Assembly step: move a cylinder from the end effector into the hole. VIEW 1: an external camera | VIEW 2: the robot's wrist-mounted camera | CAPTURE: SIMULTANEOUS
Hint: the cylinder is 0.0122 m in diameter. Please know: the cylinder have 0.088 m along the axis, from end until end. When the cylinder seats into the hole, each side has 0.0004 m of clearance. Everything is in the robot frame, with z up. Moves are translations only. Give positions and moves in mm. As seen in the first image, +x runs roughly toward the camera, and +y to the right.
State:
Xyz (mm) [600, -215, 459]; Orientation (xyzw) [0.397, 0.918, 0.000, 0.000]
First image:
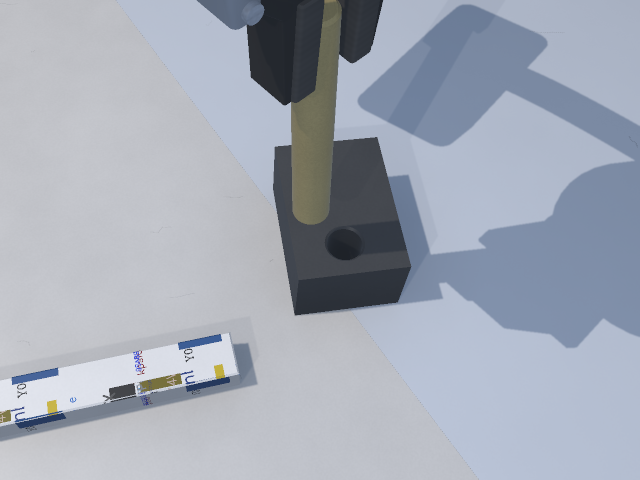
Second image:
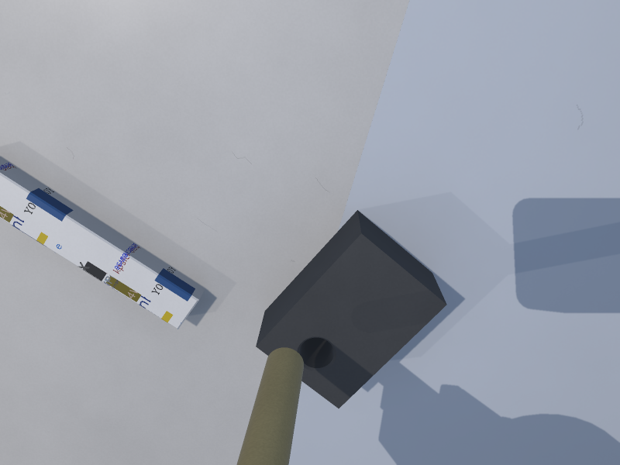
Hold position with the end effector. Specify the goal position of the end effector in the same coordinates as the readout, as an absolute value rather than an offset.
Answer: [600, -215, 459]

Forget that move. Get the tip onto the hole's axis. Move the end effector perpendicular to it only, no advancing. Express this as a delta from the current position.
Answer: [-1, 14, 0]
